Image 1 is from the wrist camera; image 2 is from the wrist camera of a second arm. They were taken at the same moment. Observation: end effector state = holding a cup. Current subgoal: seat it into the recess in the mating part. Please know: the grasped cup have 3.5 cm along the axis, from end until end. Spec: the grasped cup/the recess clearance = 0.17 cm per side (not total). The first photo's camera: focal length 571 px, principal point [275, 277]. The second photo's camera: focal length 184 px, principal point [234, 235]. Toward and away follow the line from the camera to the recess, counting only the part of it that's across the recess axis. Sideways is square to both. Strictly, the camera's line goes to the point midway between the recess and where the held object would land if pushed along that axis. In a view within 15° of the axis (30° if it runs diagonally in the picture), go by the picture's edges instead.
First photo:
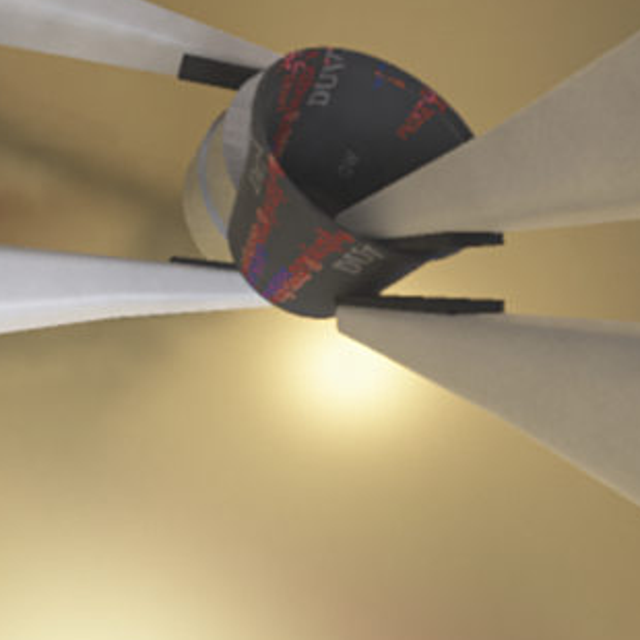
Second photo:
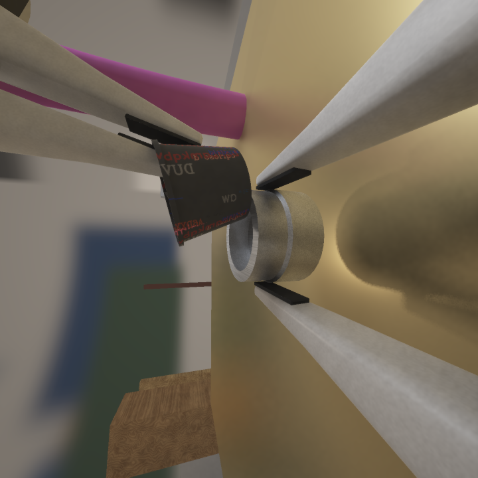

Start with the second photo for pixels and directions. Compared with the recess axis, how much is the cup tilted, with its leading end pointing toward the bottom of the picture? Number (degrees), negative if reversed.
-15
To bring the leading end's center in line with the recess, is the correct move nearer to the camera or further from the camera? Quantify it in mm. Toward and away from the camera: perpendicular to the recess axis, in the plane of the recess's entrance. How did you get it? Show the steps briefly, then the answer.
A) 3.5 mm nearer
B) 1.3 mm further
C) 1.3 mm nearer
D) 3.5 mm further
The second photo: leading end at [235, 185], recess at [238, 235]
The first photo: leading end at [304, 247], recess at [321, 156]
Let g be the gap along the axis, d the offset away from the second photo's camera, and s the offset downward in the second photo
s ≈ -27.3 mm
In the second photo it looks 2.3 mm out along the axis: 0.94 g + 0.33 d + 0.05 s = 2.3
In the first photo it looks 12.1 mm across the axis (down is positive): 0.84 d - 0.55 s = 12.1
Solving: g = 5.1 mm, d = -3.5 mm
=> D
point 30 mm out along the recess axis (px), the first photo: [386, 93]
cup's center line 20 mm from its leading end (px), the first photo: [343, 194]
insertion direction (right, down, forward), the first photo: [-0.38, 0.25, 0.89]
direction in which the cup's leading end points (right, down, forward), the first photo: [-0.35, 0.49, 0.80]
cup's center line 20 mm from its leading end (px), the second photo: [198, 191]
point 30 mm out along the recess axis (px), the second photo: [184, 234]
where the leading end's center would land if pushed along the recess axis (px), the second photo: [243, 186]
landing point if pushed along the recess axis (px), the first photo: [295, 253]
